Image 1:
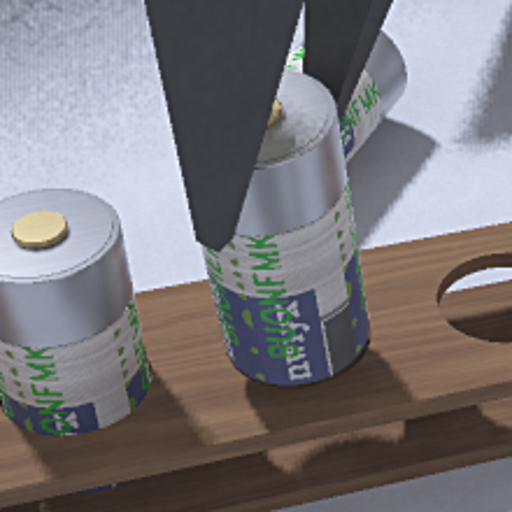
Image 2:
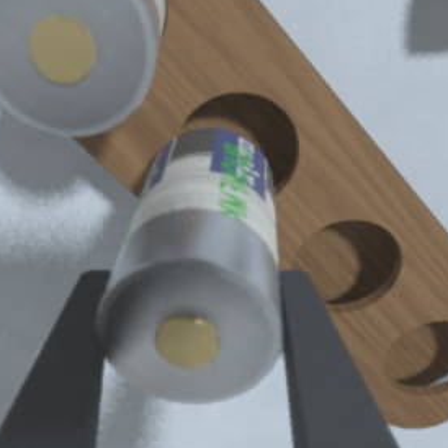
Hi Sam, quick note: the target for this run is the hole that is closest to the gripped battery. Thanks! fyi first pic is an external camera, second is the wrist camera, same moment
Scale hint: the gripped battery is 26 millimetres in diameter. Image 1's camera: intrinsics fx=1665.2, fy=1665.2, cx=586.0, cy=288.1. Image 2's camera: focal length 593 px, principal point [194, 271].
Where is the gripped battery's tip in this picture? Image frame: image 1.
[297, 333]
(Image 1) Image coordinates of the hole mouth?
[298, 338]
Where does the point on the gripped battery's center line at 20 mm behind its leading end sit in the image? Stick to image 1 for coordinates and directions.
[281, 252]
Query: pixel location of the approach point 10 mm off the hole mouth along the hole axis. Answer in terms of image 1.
[293, 297]
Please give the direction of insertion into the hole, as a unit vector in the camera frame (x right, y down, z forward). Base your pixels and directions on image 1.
[-0.02, 0.77, 0.64]
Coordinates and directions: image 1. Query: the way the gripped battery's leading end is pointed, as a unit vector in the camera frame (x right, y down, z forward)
[0.02, 0.71, 0.70]
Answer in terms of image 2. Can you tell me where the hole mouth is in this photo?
[237, 154]
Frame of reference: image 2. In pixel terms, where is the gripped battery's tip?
[210, 187]
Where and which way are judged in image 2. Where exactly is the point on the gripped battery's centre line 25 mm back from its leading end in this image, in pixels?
[201, 247]
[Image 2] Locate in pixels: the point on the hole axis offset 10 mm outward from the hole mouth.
[240, 173]
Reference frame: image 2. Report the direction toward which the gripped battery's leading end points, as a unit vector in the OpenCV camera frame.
[0.09, -0.54, 0.84]
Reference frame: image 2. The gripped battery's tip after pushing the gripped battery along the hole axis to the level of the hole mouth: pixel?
[209, 172]
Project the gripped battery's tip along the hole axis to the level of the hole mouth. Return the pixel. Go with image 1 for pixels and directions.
[301, 364]
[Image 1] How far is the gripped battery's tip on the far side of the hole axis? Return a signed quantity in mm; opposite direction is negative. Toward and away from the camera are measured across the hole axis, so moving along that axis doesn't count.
-7.2
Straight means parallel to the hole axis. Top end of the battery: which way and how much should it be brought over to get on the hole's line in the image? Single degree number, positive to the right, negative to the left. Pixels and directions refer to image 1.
3°
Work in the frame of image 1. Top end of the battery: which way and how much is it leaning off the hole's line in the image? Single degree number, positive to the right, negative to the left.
-3°
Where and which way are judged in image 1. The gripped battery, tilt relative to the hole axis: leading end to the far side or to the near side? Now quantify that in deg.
4° to the far side
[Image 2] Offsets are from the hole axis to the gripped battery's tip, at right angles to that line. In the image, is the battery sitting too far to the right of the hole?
No
